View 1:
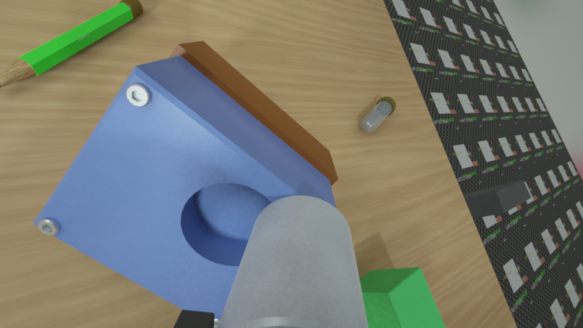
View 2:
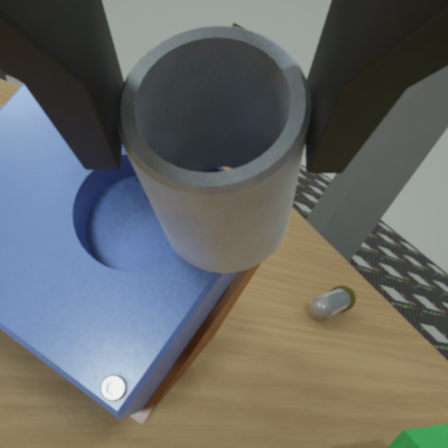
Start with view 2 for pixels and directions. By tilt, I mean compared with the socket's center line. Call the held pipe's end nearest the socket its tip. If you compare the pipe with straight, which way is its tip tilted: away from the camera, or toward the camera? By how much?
Toward the camera, 3 degrees

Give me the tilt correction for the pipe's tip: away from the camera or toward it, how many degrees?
Away from the camera, 3°

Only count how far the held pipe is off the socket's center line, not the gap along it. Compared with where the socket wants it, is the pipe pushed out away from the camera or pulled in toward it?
Pulled in

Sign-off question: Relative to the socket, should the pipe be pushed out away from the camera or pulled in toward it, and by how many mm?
Out away from the camera, 5.2 mm

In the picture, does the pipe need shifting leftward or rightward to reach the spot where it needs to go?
It needs shifting leftward.

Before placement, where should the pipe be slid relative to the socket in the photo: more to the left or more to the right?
It should be slid more to the left.

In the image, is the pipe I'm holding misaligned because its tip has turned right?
Yes

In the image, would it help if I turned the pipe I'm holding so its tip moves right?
No
